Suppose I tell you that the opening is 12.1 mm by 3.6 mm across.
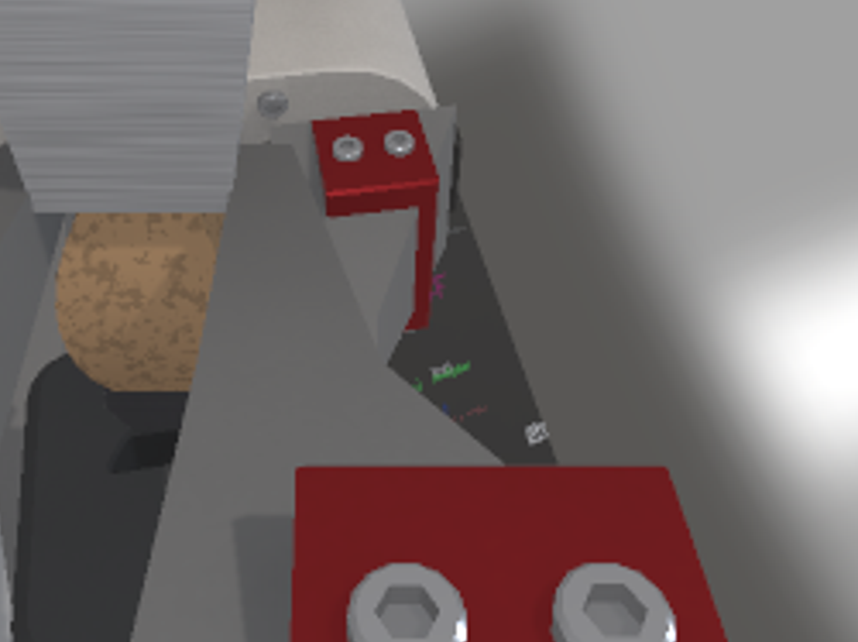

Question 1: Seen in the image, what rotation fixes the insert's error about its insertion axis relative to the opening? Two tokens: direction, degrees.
anticlockwise 8.5
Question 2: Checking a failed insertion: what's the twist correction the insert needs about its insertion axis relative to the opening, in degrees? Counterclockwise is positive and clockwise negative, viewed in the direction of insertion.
8.5°
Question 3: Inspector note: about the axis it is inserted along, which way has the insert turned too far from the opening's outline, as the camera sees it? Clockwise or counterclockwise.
clockwise
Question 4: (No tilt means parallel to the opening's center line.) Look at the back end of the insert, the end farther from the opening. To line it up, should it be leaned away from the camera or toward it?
Toward it
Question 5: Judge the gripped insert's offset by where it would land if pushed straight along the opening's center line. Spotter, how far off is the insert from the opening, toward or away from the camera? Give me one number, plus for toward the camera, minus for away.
-2 mm
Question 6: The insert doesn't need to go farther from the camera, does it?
No, it doesn't.
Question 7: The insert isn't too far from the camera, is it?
Yes, it is.
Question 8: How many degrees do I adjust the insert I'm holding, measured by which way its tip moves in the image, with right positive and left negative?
4.7°
